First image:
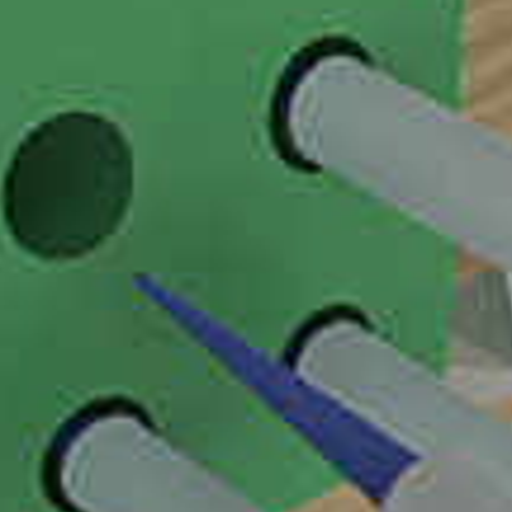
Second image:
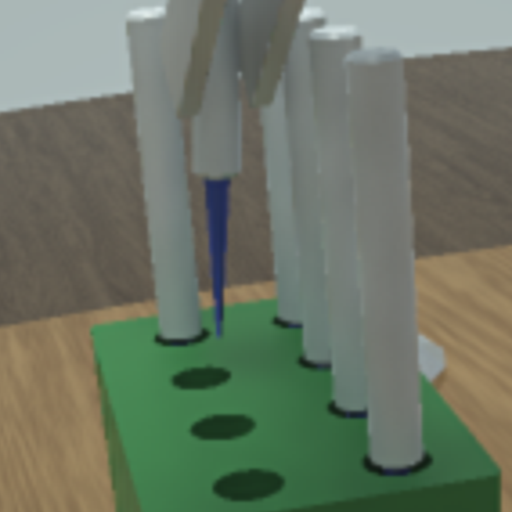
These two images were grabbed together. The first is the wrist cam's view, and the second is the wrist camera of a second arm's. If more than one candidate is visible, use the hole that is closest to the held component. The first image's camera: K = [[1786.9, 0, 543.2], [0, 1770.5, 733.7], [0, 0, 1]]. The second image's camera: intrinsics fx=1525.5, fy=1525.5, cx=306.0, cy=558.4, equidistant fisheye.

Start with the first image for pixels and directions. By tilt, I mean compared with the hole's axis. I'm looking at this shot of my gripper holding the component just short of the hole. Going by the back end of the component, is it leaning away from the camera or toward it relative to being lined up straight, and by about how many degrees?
Away from the camera, 3.4°

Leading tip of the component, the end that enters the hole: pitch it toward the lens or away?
Away

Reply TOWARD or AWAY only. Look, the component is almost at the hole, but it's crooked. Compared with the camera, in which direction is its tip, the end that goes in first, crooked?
TOWARD

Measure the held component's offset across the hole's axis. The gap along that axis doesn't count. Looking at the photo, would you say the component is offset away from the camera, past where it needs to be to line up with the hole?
Yes

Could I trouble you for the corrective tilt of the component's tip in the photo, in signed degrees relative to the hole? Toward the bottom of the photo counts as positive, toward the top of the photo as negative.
+3.3°

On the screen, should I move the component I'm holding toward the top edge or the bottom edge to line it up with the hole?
top
